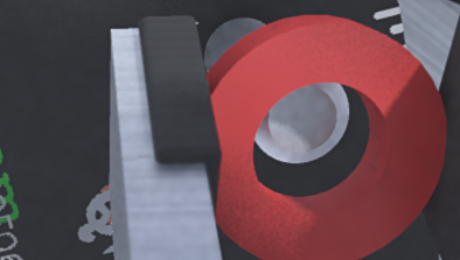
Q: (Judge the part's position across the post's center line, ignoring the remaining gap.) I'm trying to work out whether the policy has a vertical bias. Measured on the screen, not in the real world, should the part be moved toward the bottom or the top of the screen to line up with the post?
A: Top
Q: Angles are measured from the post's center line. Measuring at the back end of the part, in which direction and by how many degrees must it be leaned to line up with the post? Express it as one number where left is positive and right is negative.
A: +2°
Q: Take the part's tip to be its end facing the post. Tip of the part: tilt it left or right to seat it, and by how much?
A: Right by 2°
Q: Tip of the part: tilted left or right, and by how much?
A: Left by 2°
